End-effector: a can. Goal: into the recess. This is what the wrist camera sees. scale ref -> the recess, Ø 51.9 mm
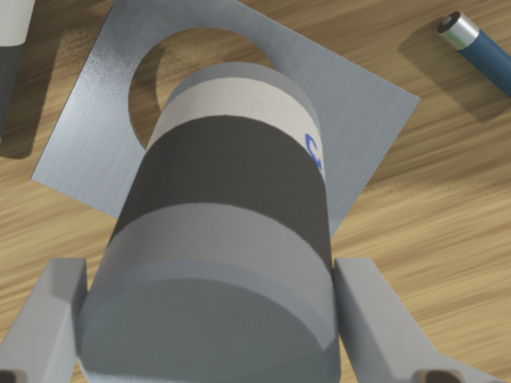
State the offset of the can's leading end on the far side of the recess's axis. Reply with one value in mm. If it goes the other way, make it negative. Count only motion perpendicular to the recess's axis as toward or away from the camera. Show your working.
Leading end at (238, 133), recess at (205, 105)
Gap along the axis ≈ 24.9 mm
Pushed straight in, it lands at (232, 111)
Its miss has a component of 11.1 px away from the camera
Scale that way ≈ 2.89 px/mm
Offset = 11.1 / 2.89 = 3.8 mm
Answer: 3.8
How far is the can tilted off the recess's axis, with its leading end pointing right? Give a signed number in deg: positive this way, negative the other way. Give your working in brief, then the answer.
Leading end at (238, 133)
50 mm back along its center line: (222, 241)
If it were straight, that would be at (257, 201)
The difference has a component of 41.9 px left
At about 4.55 px/mm, that's 41.9 / 4.55 = 9.2 mm
Its back end leans asin(9.2 / 50) = 11° that way, so its leading end points right
Answer: 11
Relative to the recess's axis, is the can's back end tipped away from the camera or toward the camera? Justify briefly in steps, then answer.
If it were straight, the can would be seen about 18° from end-on
It's seen about 29° from end-on
Its back end leans 29 - 18 = 11° away from the camera, so its leading end points toward the camera
Answer: away
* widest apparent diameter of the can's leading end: 146 px
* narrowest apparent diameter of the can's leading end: 127 px
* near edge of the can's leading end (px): (224, 66)
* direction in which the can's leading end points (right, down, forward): [0.15, -0.48, 0.87]
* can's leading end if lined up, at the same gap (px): (207, 126)
